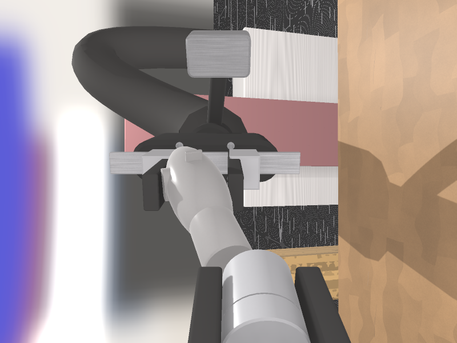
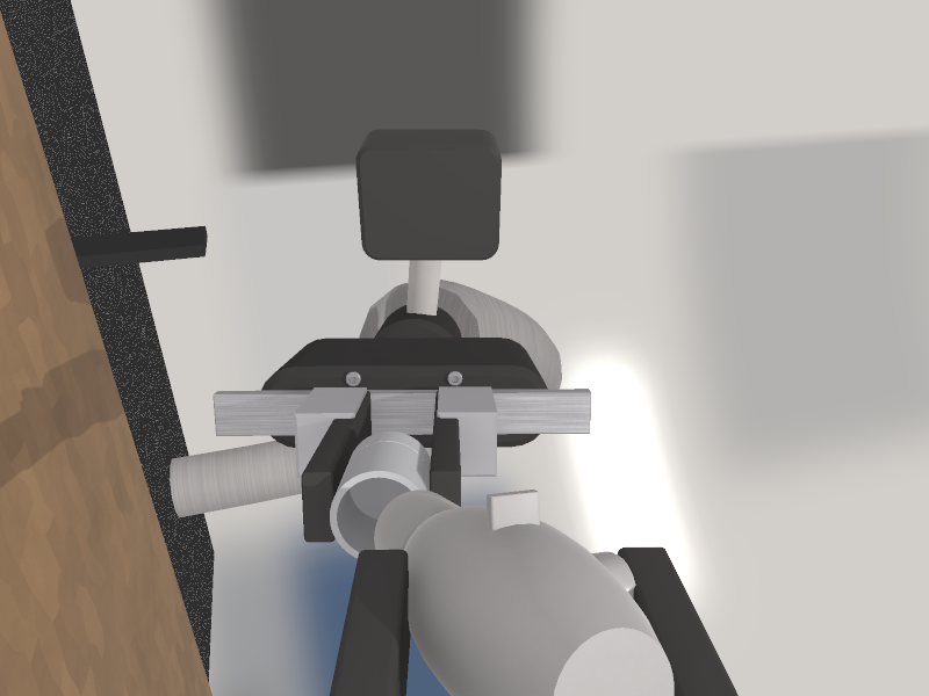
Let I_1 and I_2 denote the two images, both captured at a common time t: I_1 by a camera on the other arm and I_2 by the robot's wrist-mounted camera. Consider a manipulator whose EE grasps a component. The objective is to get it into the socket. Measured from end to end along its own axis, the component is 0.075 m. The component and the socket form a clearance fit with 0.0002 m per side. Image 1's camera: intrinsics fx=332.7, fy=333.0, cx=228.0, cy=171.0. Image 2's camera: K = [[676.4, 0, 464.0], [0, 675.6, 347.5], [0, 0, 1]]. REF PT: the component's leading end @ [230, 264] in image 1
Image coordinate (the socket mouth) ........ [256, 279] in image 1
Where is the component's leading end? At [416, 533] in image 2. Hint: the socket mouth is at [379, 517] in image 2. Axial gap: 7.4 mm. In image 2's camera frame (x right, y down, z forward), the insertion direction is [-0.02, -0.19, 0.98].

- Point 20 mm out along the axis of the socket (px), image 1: [252, 244]
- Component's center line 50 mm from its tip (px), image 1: [194, 184]
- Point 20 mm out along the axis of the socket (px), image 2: [368, 564]
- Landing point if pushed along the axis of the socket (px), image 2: [418, 517]
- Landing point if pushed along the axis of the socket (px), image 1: [230, 279]

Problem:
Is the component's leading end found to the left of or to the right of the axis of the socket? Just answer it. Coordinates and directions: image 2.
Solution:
Right

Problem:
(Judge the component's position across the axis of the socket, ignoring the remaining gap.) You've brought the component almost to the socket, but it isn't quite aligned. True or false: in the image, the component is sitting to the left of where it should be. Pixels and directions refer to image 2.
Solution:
False

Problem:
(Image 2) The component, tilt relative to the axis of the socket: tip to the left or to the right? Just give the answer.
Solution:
Left

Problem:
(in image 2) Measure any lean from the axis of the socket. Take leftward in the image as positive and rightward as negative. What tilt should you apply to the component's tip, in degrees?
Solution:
-16.0°

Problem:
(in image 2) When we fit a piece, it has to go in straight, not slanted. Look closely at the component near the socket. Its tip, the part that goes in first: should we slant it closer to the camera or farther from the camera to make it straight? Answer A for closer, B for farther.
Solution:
A
